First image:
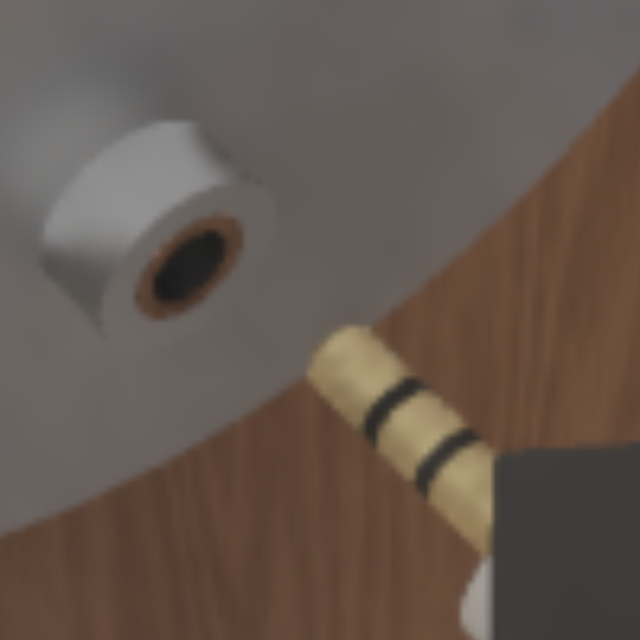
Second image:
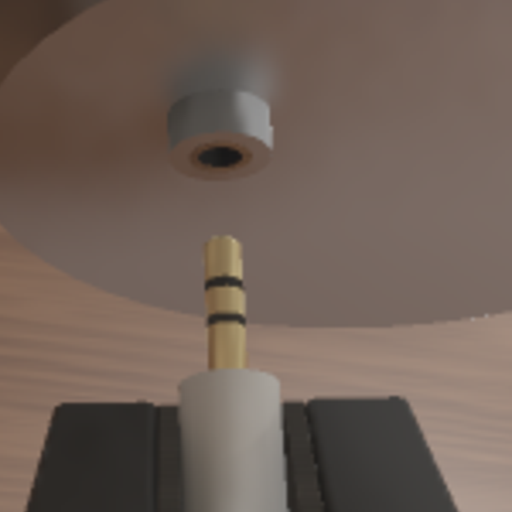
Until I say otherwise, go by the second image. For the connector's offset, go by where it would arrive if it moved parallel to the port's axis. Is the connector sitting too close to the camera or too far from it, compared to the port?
Too far
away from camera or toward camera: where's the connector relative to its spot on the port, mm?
away from camera, 2.0 mm
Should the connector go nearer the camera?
Yes
